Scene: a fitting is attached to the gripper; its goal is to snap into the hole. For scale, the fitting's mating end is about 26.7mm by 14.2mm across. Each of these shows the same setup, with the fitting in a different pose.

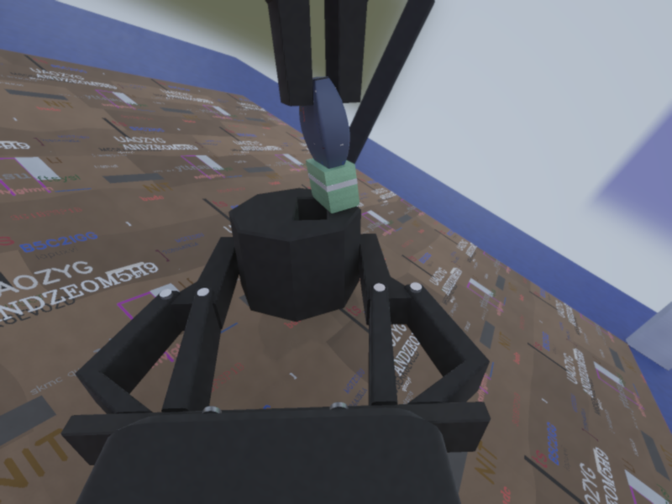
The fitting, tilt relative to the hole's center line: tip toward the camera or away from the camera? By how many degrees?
0 degrees
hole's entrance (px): [311, 207]
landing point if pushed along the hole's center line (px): [335, 204]
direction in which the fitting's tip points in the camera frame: [0.15, 0.87, 0.48]

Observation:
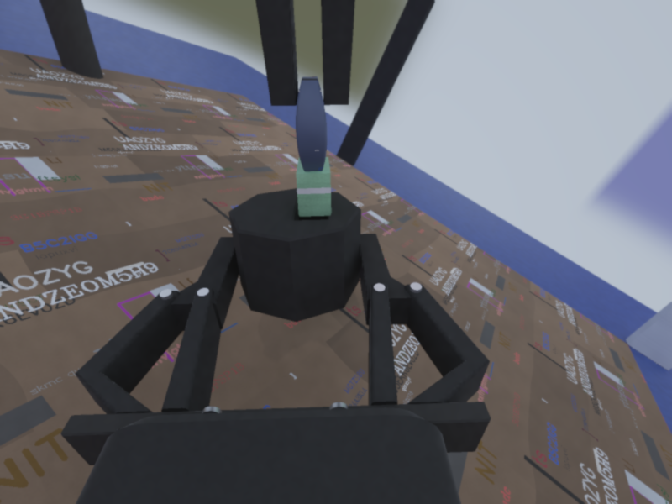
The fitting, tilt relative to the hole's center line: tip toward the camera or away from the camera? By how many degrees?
0 degrees
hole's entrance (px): [311, 207]
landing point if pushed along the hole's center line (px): [315, 208]
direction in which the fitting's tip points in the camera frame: [0.01, 0.88, 0.48]
